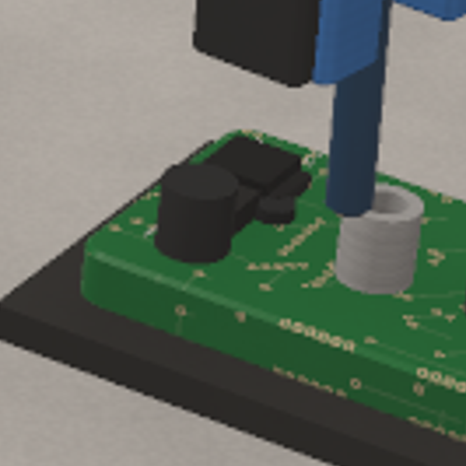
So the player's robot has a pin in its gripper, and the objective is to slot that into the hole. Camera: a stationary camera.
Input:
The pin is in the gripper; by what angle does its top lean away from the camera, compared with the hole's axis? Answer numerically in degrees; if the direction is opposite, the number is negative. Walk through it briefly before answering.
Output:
Bottom at (348, 209)
10 mm back along its center line: (357, 111)
If it were straight, that would be at (362, 111)
The difference has a component of 0.4 px nearer to the camera
At about 4.95 px/mm, that's 0.4 / 4.95 = 0.1 mm
Its top leans asin(0.1 / 10) = 1° that way, so its bottom points further from the camera
So: -1
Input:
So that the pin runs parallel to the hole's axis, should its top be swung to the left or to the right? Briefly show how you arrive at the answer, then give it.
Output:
Bottom at (348, 209)
10 mm back along its center line: (357, 111)
If it were straight, that would be at (362, 111)
The difference has a component of 5.2 px to the left
At about 11.22 px/mm, that's 5.2 / 11.22 = 0.5 mm
Its top leans asin(0.5 / 10) = 3° that way, so its bottom points to the right
So: Right
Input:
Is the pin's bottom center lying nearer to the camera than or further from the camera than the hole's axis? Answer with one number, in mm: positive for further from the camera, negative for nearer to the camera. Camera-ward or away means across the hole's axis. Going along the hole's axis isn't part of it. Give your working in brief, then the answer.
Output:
Bottom at (348, 209), hole at (384, 202)
Gap along the axis ≈ 1.7 mm
Pushed straight in, it lands at (346, 225)
Its miss has a component of 28.6 px nearer to the camera
Scale that way ≈ 5.11 px/mm
Offset = 28.6 / 5.11 = 5.6 mm
So: -5.6
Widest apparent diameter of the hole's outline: 50 px
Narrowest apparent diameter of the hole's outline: 23 px
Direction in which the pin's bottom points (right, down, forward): [-0.05, 0.90, 0.43]
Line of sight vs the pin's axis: 62°
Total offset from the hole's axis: 6.4 mm
